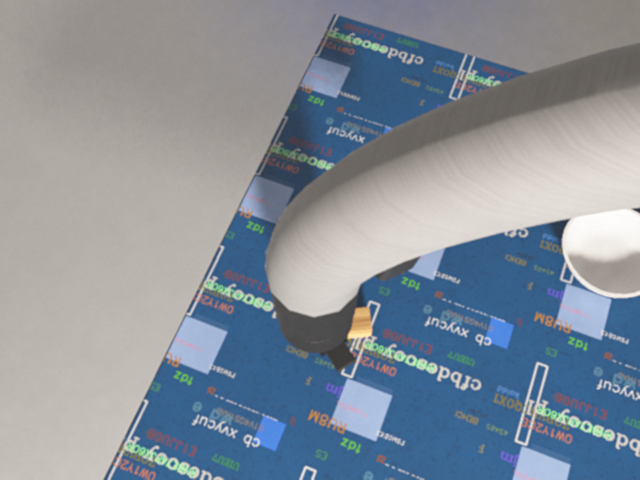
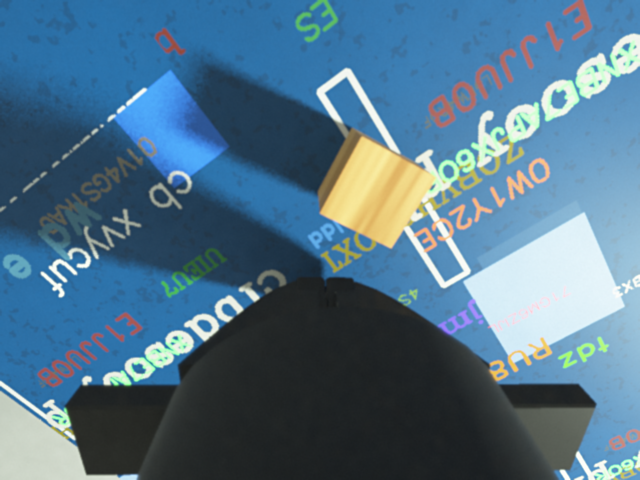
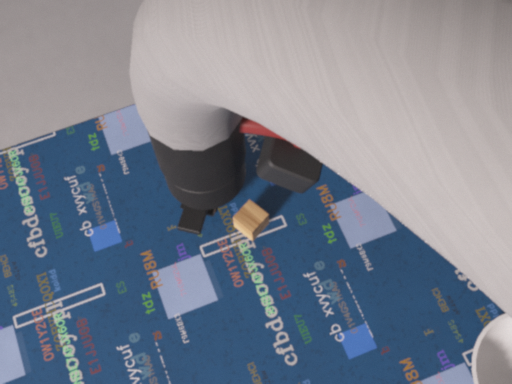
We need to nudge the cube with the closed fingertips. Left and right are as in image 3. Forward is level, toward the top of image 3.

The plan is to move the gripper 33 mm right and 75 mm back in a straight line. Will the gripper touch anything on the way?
Yes
